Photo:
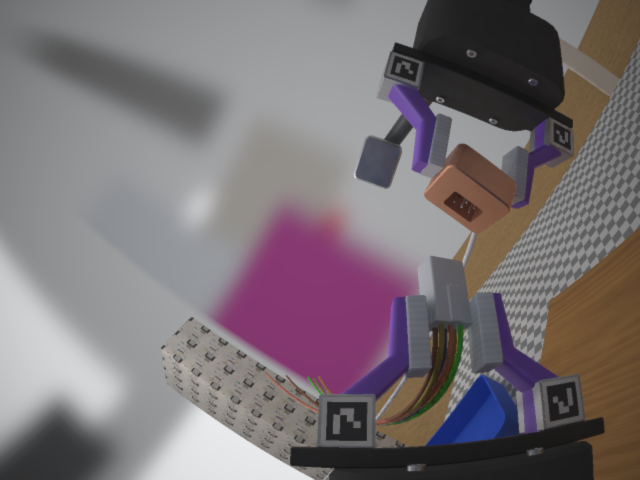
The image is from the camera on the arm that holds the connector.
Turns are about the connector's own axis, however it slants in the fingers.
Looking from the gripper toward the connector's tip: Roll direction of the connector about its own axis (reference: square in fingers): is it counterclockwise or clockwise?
Clockwise
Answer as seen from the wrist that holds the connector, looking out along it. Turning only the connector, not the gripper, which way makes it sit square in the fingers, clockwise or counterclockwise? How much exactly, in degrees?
20.4° counterclockwise
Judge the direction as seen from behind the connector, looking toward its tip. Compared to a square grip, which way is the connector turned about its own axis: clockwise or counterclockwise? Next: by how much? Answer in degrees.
20.4° clockwise
